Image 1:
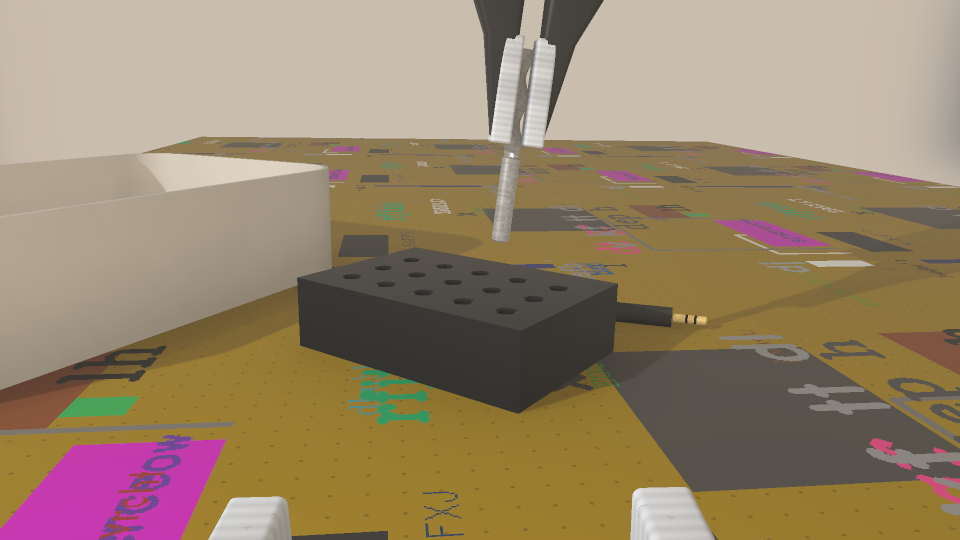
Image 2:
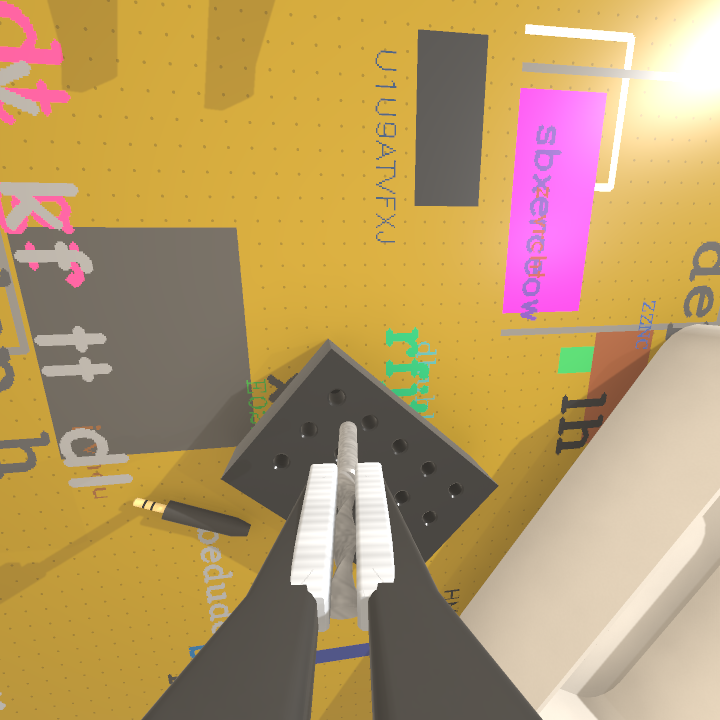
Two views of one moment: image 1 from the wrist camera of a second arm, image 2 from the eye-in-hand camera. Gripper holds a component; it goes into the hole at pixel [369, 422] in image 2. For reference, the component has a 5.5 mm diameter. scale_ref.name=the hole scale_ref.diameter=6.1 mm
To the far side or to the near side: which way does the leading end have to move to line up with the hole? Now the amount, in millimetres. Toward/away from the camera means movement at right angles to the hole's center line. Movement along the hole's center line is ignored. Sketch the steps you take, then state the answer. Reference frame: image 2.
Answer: Image 2: leading end at (348, 428), hole at (369, 422)
Image 1: leading end at (500, 241), hole at (463, 301)
Let g be the gap along the axis, d the offset away from image 2's camera, and s the offset to the right in image 2
s ≈ -7.7 mm
In image 2 it looks -1.1 mm out along the axis: 0.42 g + 0.9 d + 0.06 s = -1.1
In image 1 it looks 18.9 mm out along the axis: 0.96 g + 0.26 d - 0.11 s = 18.9
Solving: g = 21.7 mm, d = -10.9 mm
=> 10.9 mm to the far side

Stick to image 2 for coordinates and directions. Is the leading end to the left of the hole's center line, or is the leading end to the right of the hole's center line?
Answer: Left

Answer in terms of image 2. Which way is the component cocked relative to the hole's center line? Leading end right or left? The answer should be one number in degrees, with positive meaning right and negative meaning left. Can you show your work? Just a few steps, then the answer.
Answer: Leading end at (348, 428)
50 mm back along its center line: (345, 563)
If it were straight, that would be at (379, 546)
The difference has a component of 37.7 px left
At about 5.78 px/mm, that's 37.7 / 5.78 = 6.5 mm
Its tail end leans asin(6.5 / 50) = 7° that way, so its leading end points right
=> 7

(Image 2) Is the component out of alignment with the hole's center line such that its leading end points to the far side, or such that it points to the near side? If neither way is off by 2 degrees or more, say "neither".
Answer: neither
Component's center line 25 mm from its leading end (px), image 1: (510, 161)
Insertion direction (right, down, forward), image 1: [-0.02, 0.97, 0.25]
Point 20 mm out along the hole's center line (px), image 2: (379, 446)
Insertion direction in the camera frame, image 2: [-0.13, -0.22, 0.97]
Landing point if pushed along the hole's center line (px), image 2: (342, 405)
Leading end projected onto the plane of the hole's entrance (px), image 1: (498, 308)
